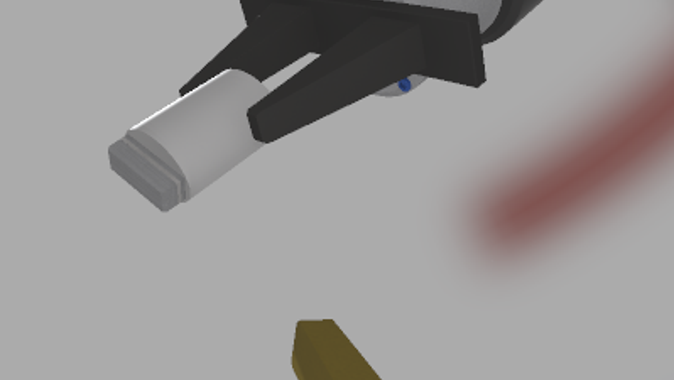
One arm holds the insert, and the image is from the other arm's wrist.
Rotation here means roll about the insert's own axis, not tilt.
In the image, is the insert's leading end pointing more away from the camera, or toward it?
Toward
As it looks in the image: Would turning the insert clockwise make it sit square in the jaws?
No
